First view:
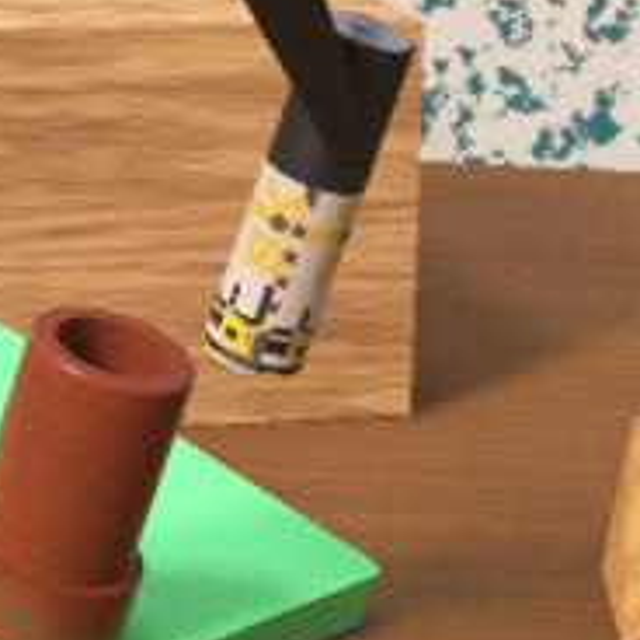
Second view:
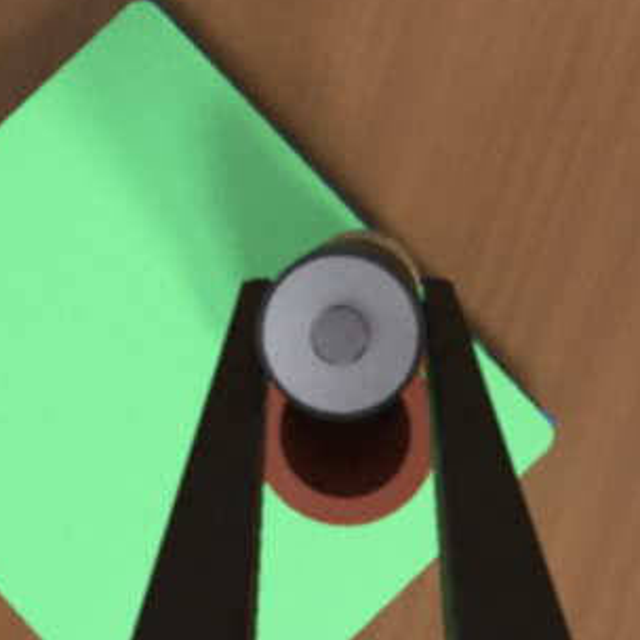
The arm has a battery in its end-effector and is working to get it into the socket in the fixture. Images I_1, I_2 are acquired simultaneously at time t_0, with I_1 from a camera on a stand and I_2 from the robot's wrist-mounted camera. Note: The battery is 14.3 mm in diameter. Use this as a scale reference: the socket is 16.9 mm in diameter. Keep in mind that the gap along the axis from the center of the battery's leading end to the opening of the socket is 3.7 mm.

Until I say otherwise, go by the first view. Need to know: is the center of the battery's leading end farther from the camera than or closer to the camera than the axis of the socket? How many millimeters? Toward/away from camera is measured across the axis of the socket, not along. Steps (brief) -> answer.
The first view: leading end at (251,357), socket at (114,347)
The second view: leading end at (361,286), socket at (345,431)
Let g be the gap along the axis, d the offset away from the first view's camera, and s the offset to the right in the first view
s ≈ 18.2 mm
In the first view it looks 4.7 mm out along the axis: 0.91 g + 0.41 d - 0.01 s = 4.7
In the second view it looks 2.0 mm across the axis (right is positive): -0.96 d + 0.28 s = 2.0
Solving: g = 3.9 mm, d = 3.2 mm
So: 3.2 mm farther

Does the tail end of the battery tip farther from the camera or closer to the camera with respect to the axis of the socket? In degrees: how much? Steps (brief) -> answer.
If it were straight, the battery would be seen about 66° from end-on
It's seen about 69° from end-on
Its tail end leans 69 - 66 = 3° farther from the camera, so its leading end points closer to the camera
So: 3° farther

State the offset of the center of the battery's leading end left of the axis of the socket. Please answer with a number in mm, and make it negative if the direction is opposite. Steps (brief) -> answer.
Leading end at (251,357), socket at (114,347)
Gap along the axis ≈ 3.7 mm
Pushed straight in, it lands at (242,380)
Its miss has a component of 132.1 px right
Scale that way ≈ 7.24 px/mm
Offset = 132.1 / 7.24 = 18.2 mm
So: -18.2

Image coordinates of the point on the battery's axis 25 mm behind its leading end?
(308,195)

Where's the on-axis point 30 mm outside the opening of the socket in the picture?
(178,155)

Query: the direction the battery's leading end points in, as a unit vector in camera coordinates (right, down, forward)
[-0.34, 0.88, 0.34]

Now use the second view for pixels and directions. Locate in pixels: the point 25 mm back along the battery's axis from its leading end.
(352,305)

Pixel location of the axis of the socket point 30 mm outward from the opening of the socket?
(345,495)

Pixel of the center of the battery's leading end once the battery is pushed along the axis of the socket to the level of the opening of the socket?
(360,283)

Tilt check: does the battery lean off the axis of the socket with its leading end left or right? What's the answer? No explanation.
right

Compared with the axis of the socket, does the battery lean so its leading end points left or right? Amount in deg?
3° right

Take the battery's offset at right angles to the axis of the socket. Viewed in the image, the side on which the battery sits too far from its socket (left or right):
Right
